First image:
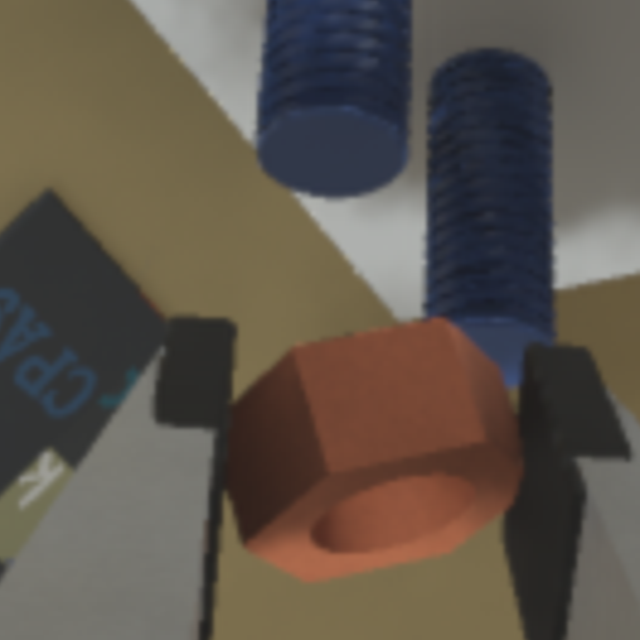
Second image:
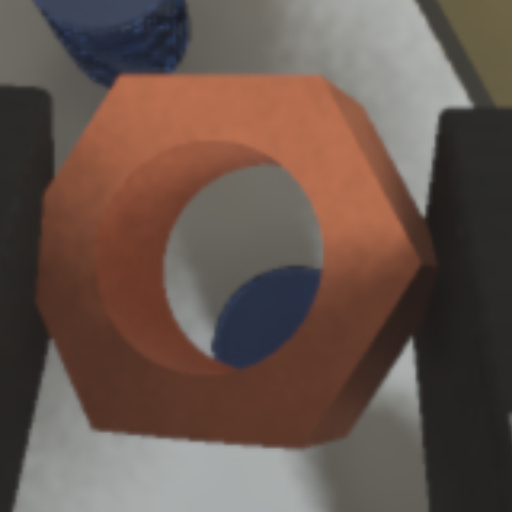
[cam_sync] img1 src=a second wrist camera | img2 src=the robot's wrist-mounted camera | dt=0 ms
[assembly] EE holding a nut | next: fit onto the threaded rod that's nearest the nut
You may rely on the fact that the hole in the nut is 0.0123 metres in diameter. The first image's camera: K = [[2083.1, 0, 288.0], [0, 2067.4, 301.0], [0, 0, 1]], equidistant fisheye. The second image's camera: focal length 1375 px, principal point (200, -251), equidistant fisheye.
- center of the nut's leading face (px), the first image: (355, 393)
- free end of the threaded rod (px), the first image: (331, 158)
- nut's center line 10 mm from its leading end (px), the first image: (392, 513)
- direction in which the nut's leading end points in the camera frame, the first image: [-0.25, -0.84, 0.48]
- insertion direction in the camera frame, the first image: [0.06, -0.85, 0.53]
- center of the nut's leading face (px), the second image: (263, 268)
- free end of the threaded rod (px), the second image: (297, 348)
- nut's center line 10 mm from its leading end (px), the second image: (207, 257)
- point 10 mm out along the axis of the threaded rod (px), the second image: (304, 354)
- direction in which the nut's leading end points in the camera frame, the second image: [0.33, 0.40, 0.85]
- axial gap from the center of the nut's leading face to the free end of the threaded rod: 17.3 mm
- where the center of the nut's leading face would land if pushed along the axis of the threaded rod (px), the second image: (258, 272)
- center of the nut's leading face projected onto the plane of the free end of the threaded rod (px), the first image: (364, 201)

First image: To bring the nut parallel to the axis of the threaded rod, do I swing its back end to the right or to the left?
left

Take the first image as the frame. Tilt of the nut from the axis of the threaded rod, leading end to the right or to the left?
left

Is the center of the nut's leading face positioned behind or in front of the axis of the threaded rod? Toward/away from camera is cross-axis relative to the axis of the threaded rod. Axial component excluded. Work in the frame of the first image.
behind

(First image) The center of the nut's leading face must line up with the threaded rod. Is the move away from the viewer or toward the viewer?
toward

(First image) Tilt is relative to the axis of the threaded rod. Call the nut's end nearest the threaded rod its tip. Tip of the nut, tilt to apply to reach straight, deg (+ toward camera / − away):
-3°

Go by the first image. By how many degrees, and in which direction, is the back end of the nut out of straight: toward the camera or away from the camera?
3°, away from the camera

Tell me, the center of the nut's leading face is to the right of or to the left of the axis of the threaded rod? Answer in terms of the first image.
right

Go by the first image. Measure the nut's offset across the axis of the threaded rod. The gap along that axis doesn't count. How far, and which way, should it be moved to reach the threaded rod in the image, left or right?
2.7 mm left

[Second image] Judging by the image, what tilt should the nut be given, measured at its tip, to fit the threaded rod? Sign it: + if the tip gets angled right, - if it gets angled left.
-18°

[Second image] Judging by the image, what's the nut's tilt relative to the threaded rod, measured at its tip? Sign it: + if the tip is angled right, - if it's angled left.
18°
